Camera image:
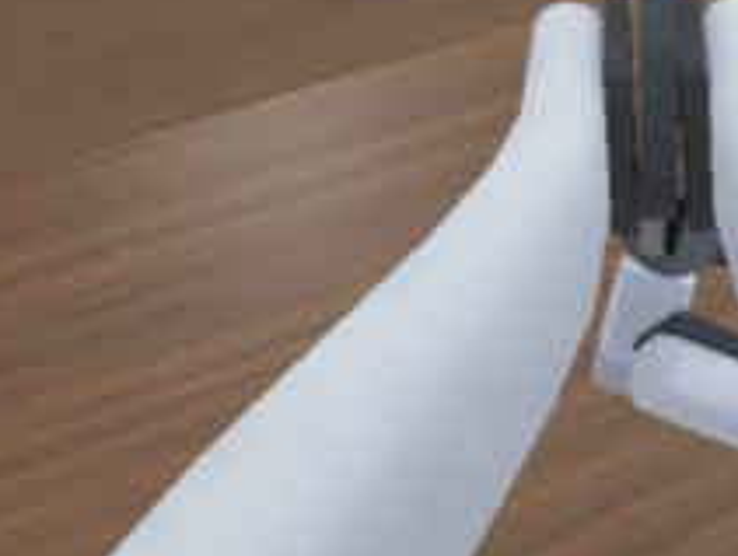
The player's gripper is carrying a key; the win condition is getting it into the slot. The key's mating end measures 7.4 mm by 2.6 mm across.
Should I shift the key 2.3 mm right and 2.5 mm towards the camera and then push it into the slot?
No. That move goes the wrong way. Tilt the key's tail end 3° right and 5° away from the camera, pivoting on its tip. Roll it 15° clockwise, as seen from its tail end. Move the key 2.3 mm right and 2.5 mm away from the camera. Then slide it straight in.

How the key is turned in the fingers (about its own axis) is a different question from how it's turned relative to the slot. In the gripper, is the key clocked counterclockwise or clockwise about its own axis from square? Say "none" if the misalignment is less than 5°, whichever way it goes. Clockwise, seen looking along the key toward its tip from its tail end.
none

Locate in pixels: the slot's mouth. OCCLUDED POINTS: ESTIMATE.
(671, 224)

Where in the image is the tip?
(650, 230)

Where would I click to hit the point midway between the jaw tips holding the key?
(655, 64)

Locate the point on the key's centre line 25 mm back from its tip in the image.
(653, 163)

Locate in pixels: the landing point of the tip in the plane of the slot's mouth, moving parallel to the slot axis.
(649, 238)

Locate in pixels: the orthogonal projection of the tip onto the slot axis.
(673, 216)

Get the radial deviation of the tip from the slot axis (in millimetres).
3.4
